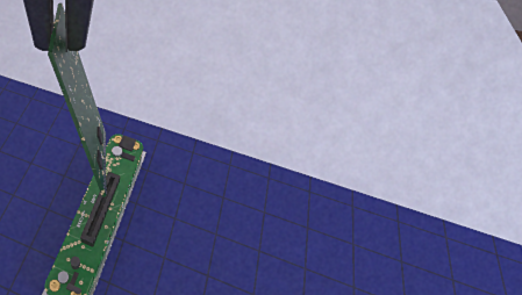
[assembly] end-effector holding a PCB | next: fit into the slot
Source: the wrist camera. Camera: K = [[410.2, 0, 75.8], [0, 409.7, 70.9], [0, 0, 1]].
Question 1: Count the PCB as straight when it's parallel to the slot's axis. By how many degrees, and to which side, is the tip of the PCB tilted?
16° to the right

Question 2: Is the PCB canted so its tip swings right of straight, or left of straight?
Right

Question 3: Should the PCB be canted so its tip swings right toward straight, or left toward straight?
Left

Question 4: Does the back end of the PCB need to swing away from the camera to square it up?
No

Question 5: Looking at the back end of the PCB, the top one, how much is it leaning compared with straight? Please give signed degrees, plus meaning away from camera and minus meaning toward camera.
+14°

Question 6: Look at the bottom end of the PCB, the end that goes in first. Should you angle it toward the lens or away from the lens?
away

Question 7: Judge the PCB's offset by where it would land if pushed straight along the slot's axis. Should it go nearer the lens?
No

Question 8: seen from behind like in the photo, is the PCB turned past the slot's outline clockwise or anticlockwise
anticlockwise

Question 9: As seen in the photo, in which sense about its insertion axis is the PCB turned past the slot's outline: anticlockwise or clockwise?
anticlockwise

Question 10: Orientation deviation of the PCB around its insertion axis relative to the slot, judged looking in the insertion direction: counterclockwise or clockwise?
counterclockwise
